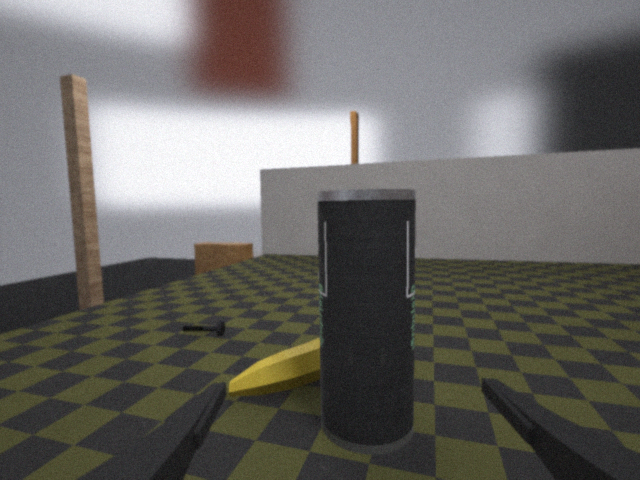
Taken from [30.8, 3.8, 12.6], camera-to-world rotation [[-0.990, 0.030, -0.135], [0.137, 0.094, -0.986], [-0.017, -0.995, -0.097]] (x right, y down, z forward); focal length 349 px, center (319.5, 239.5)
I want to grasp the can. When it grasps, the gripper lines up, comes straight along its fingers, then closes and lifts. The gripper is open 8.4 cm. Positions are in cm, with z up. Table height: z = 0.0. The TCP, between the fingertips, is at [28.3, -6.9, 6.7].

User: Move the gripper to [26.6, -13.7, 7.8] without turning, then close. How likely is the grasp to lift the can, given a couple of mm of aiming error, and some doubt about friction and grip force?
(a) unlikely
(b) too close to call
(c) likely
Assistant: b

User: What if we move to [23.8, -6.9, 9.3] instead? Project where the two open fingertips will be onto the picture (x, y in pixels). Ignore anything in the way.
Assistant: [359, 303] and [606, 299]

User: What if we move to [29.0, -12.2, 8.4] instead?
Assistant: [224, 297] and [402, 295]

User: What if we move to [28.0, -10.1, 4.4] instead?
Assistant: [246, 399] and [442, 396]

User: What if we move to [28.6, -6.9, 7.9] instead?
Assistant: [216, 352] and [473, 348]
